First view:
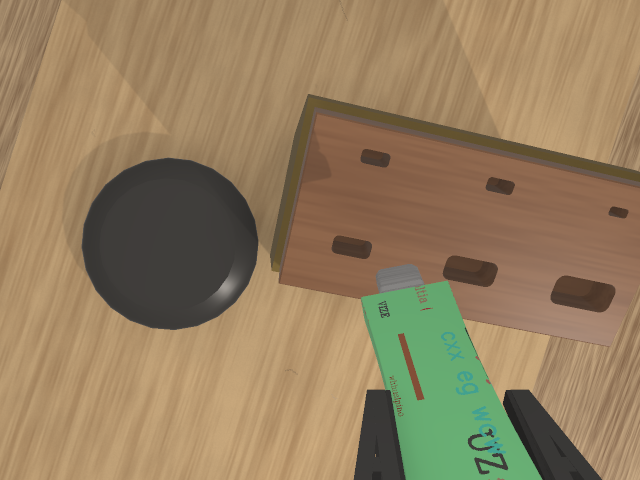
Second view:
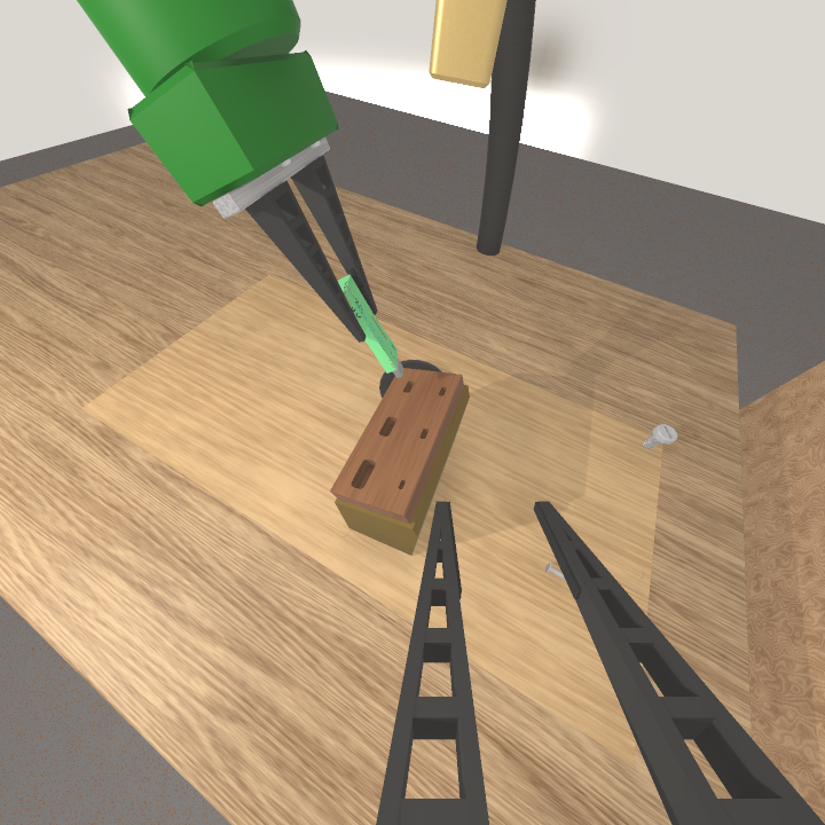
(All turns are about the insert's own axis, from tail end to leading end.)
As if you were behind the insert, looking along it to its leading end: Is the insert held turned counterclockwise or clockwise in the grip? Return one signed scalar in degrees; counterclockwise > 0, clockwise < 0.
10
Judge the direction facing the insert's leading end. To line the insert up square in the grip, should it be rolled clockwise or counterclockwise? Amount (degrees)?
counterclockwise, 10°
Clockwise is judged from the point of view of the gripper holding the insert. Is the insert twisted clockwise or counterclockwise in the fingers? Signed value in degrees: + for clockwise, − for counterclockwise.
-10
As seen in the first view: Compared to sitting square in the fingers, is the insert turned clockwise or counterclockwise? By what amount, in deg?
counterclockwise, 10°
